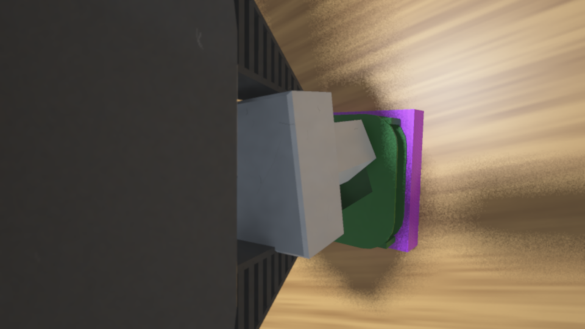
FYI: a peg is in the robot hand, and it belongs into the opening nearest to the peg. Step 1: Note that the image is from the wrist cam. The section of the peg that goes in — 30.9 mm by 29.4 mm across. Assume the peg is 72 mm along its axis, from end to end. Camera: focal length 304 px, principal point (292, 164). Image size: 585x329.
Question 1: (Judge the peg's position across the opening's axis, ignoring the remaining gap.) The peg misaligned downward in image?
No
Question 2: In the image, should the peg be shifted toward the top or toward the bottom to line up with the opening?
Toward the bottom
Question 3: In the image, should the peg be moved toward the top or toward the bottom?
Bottom
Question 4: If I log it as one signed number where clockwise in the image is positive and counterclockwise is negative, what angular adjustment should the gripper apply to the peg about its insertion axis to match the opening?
4.2°
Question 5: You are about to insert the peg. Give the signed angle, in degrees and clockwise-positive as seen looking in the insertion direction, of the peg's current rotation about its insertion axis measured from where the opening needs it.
-4.2°
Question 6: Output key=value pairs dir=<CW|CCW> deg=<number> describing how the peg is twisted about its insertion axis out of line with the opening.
dir=CCW deg=4.2
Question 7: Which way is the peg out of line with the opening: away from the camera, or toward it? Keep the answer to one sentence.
It is out of line toward the camera.
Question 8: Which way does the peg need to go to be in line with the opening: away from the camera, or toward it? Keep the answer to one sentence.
It needs to go away from the camera.
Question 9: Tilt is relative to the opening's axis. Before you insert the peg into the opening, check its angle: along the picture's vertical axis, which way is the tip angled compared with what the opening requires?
Up
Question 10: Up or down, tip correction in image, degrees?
Down 5.3°
